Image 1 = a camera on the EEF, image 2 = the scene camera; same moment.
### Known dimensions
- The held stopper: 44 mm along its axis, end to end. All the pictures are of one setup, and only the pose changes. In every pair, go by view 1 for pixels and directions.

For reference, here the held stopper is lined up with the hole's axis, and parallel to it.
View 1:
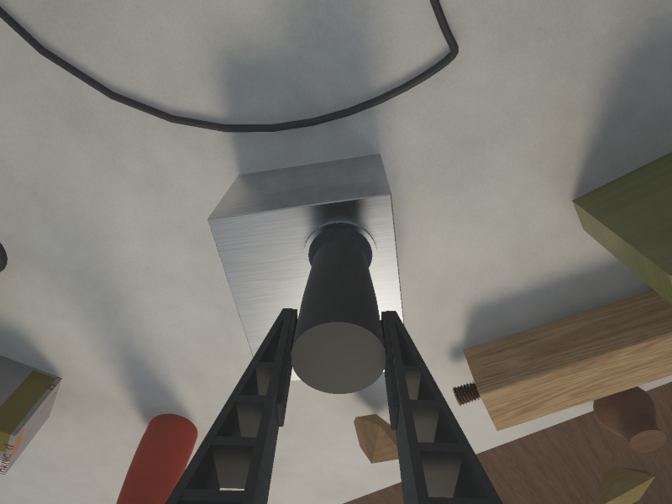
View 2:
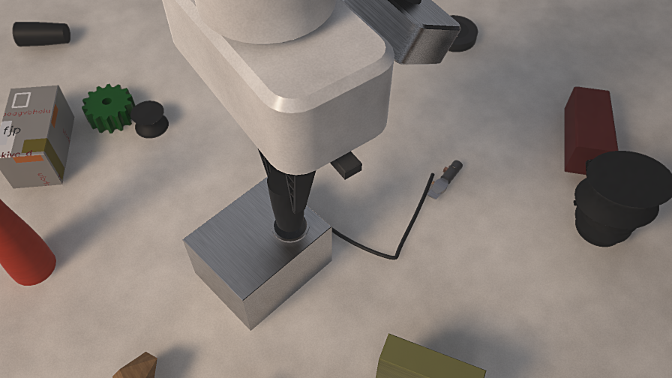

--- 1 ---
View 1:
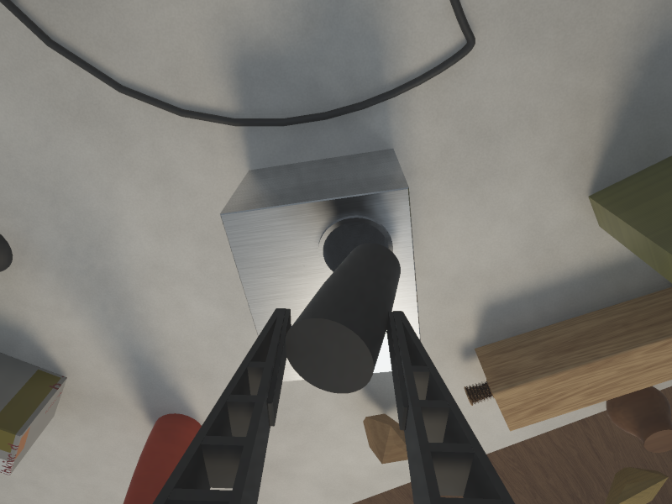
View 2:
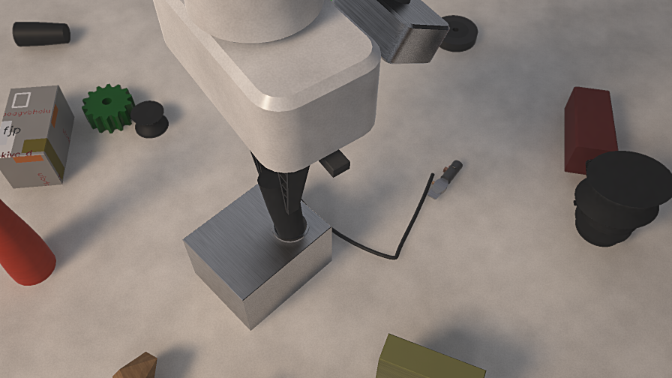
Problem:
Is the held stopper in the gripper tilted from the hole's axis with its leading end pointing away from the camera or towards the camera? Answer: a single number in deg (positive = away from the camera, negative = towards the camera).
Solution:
2.3
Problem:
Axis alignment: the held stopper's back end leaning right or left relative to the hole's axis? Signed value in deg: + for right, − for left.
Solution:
-17.6
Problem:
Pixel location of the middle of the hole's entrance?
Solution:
(355, 251)
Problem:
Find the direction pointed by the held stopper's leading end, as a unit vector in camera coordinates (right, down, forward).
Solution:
[0.33, -0.44, 0.83]

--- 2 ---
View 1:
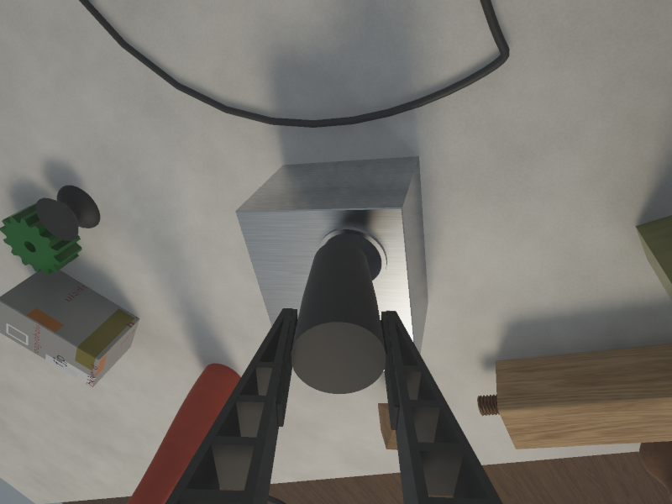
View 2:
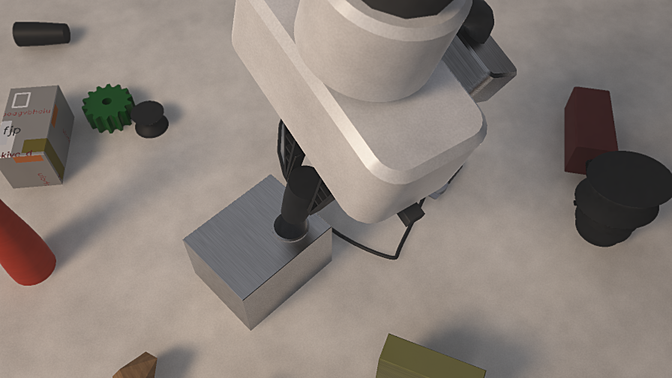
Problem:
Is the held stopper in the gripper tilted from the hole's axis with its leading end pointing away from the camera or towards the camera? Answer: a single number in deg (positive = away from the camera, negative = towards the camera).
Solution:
9.9
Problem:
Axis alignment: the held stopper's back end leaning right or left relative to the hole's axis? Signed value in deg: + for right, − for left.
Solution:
12.3
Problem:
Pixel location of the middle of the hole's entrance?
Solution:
(351, 260)
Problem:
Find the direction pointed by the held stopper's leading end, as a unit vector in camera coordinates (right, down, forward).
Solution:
[0.03, -0.47, 0.88]

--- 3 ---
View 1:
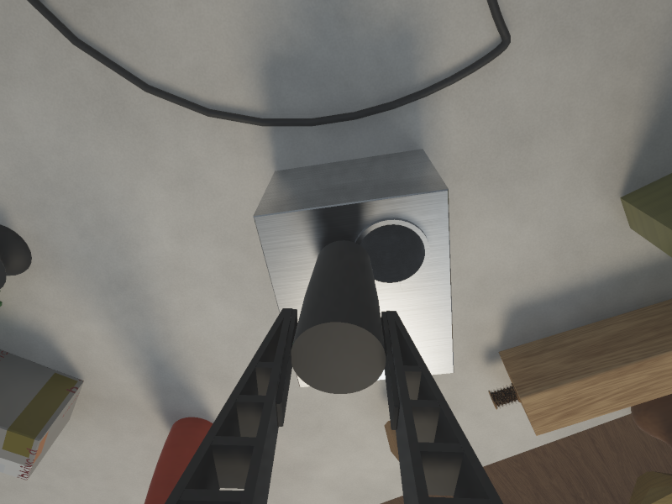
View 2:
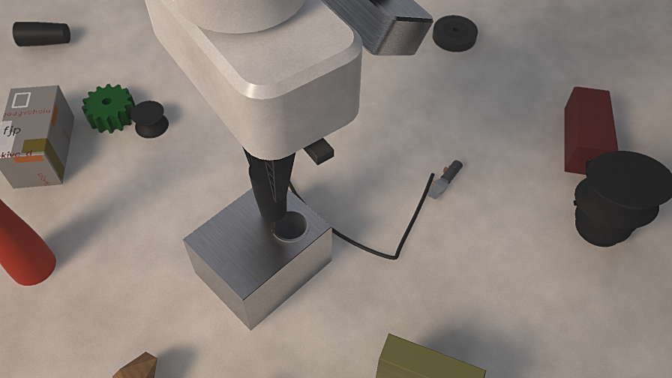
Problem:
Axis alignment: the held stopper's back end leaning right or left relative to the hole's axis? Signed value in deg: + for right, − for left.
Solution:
-1.6
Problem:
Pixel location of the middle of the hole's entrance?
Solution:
(391, 254)
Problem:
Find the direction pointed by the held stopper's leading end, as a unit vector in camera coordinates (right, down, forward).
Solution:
[0.06, -0.47, 0.88]
